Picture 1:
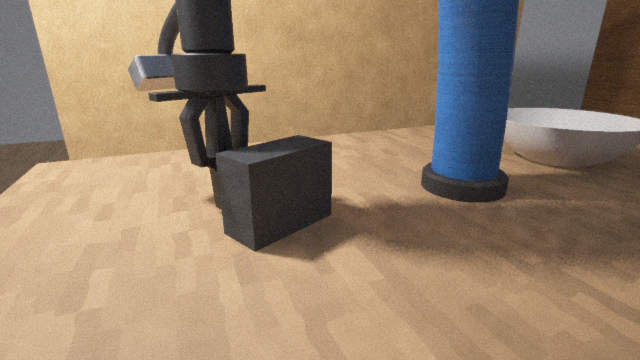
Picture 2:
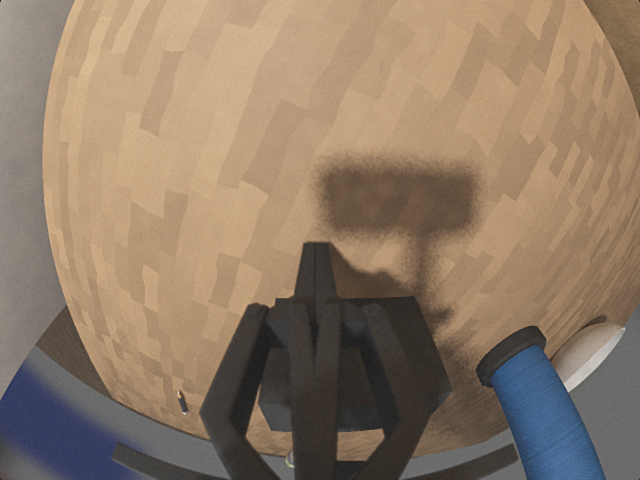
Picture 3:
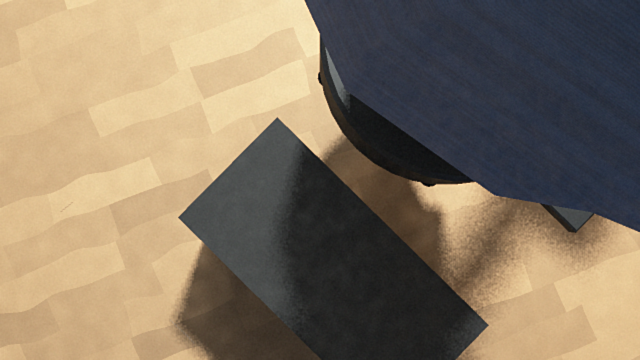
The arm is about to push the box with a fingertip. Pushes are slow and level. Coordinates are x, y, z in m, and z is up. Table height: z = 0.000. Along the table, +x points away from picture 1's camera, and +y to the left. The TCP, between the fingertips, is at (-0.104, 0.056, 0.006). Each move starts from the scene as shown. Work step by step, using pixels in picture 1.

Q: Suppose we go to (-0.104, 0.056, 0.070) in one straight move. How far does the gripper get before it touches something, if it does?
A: Path of the gripper's tip: (225, 207) to (218, 141)
Height above the table: 0.006 m to 0.070 m
Nothing is in the way.
Answer: All the way

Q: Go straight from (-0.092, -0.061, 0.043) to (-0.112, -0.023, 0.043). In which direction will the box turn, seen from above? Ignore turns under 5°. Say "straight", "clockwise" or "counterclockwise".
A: Center of mass: (279, 187)
Path: (348, 165) to (308, 172)
Looking along the push, its line passes 0.002 m right of the center of mass.
That leaves almost no lever to turn it.
Answer: straight
